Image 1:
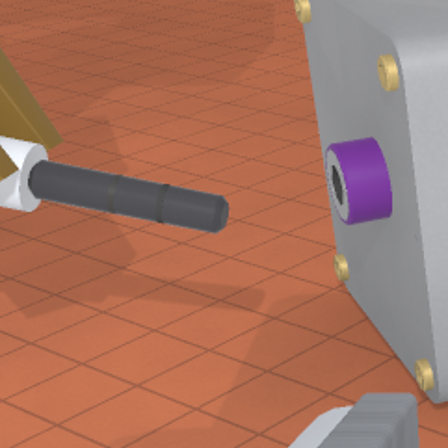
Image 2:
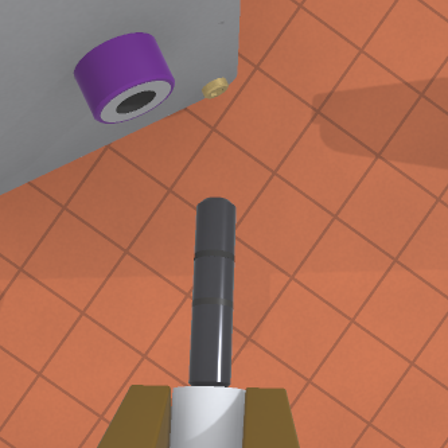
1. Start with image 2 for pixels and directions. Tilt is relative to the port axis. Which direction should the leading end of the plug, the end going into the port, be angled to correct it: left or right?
left
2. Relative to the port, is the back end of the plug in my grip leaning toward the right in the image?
No
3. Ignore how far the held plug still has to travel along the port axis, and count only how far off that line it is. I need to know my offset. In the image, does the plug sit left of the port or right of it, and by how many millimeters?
Right of it, 4.7 mm
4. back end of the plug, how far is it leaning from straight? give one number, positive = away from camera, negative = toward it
-16°
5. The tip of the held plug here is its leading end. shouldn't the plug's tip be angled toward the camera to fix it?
yes
